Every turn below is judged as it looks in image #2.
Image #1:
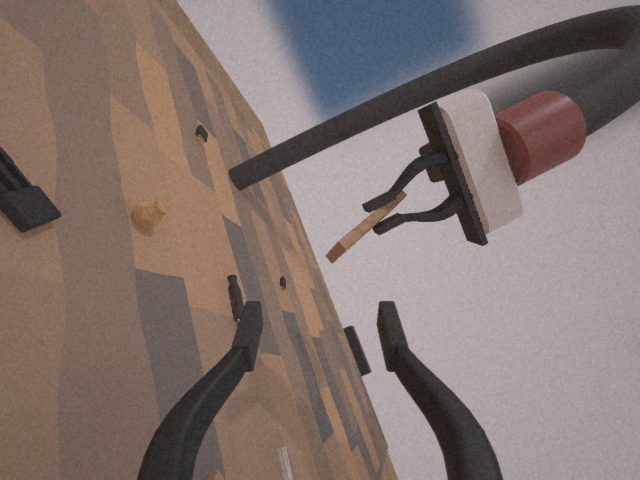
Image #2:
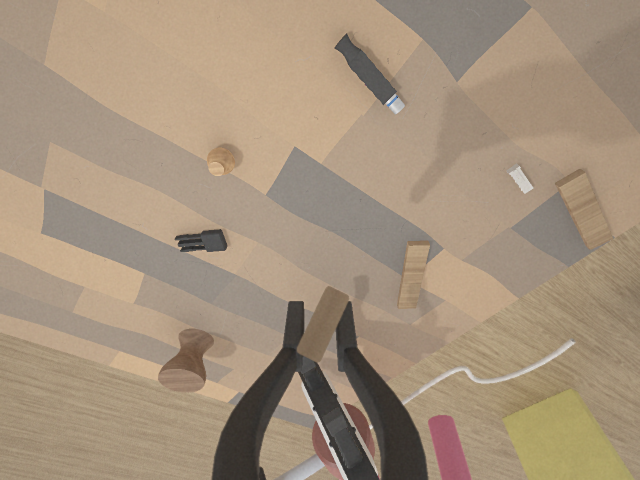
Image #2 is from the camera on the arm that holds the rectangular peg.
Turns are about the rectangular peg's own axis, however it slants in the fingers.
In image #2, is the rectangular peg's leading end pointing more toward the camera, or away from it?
Away

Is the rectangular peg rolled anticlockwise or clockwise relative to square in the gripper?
Clockwise

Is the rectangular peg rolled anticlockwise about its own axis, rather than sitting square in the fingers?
No
